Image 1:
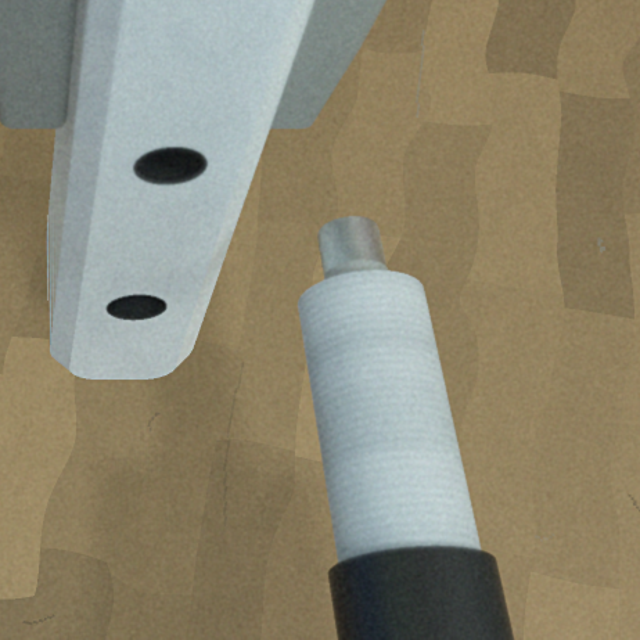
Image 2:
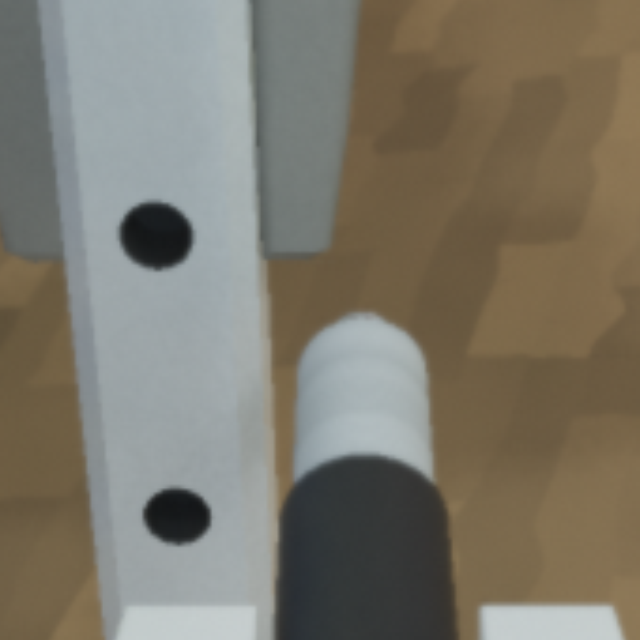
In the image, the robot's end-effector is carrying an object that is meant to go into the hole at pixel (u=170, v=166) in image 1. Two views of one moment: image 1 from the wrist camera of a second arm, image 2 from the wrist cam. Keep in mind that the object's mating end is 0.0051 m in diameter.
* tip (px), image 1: (347, 230)
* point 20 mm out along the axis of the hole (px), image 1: (192, 404)
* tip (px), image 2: (361, 338)
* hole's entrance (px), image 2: (156, 236)
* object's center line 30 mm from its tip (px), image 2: (364, 540)
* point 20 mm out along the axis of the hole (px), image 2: (132, 358)
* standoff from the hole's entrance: 1.1 mm
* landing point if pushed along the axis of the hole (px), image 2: (361, 332)
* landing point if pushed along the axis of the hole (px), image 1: (345, 219)
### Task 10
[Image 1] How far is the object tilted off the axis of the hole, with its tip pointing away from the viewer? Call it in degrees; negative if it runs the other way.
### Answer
+0.9
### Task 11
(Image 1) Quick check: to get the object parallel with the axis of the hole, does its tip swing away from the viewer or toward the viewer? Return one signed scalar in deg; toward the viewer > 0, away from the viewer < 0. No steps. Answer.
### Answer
+0.9
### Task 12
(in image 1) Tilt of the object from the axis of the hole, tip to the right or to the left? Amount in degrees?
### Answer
left, 0.6 degrees
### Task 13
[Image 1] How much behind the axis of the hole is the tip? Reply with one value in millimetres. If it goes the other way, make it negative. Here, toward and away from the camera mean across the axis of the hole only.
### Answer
+12.4
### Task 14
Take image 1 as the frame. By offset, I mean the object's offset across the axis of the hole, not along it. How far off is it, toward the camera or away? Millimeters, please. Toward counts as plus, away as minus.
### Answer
-12.4 mm
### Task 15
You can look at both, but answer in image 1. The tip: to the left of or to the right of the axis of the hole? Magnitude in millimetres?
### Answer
right, 13.5 mm
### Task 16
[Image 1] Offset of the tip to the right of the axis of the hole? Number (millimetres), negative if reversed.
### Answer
+13.5
